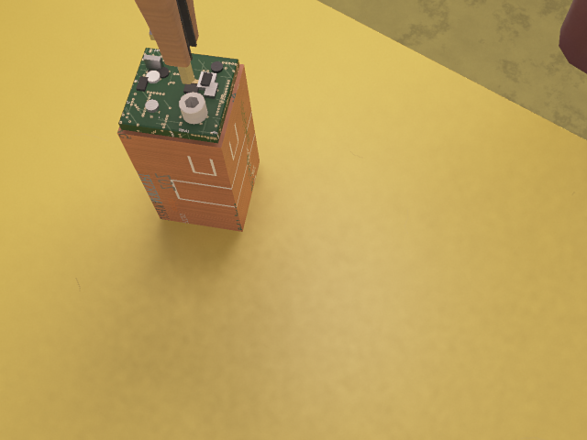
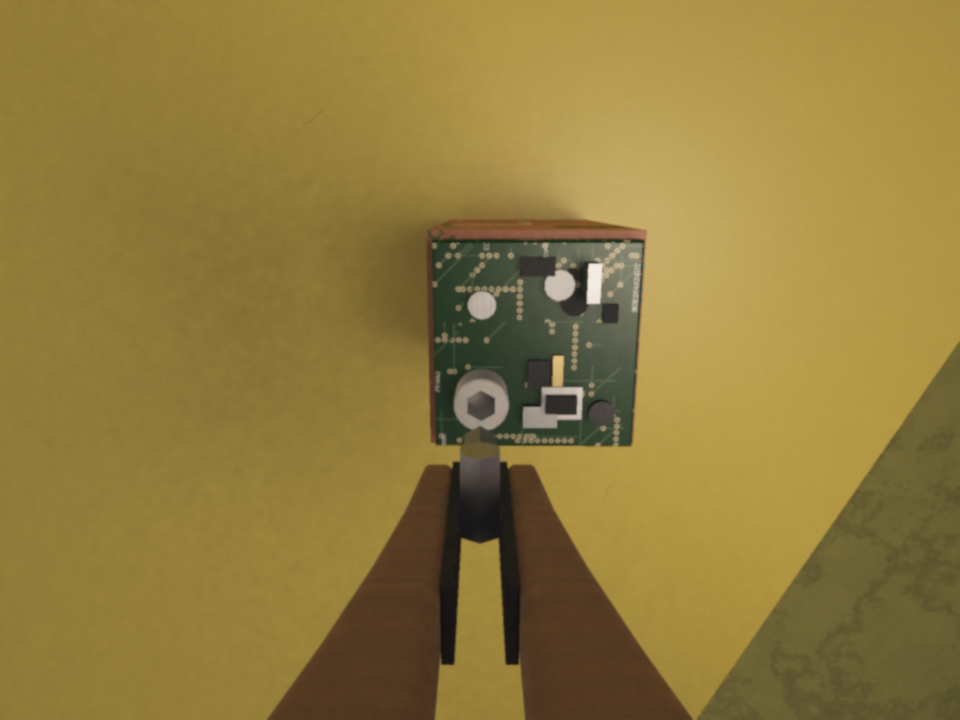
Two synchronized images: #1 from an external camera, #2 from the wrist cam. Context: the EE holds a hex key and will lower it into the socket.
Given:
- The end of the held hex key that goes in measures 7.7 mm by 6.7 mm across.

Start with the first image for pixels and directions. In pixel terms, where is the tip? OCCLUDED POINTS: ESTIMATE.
(187, 79)

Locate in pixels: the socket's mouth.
(191, 102)

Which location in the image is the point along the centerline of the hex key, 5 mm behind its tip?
(186, 73)

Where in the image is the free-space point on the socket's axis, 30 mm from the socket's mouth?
(181, 66)

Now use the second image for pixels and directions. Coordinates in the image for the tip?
(479, 441)

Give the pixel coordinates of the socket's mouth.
(481, 405)

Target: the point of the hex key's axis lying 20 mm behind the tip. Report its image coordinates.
(479, 480)

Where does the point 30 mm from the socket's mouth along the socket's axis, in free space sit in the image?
(479, 452)

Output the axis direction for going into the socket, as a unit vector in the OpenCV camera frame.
[0.01, -0.25, 0.97]

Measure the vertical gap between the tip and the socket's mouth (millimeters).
20

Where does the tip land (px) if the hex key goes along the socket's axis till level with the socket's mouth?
(481, 411)

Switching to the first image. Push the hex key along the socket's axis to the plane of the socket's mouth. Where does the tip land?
(194, 102)

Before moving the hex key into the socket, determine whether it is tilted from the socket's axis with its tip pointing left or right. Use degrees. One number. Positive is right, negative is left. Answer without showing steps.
0

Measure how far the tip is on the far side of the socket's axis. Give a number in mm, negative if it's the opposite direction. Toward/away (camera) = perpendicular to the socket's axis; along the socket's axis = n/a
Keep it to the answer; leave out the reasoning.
-1
